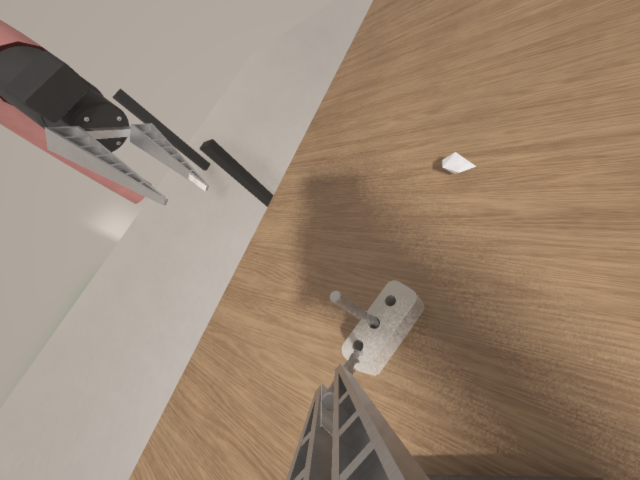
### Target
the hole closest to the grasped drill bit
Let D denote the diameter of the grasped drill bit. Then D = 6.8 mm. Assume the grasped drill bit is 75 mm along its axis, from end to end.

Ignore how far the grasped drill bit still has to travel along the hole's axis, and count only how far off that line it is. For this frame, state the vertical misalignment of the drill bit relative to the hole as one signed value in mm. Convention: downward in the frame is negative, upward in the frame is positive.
-4.1 mm
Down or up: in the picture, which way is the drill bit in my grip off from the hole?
down
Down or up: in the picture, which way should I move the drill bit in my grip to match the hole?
up
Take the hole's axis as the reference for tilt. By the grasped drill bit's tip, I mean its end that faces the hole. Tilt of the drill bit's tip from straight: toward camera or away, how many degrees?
Away, 22°
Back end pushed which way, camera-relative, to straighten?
Away from the camera.
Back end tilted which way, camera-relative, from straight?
Toward the camera.
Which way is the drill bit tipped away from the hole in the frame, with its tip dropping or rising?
rising
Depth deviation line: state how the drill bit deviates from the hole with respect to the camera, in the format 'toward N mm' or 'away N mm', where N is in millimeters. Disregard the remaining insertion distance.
toward 3.2 mm
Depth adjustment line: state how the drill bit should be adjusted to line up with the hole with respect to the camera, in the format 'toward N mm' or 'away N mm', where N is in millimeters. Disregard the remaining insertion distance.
away 3.2 mm
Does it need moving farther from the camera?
Yes.
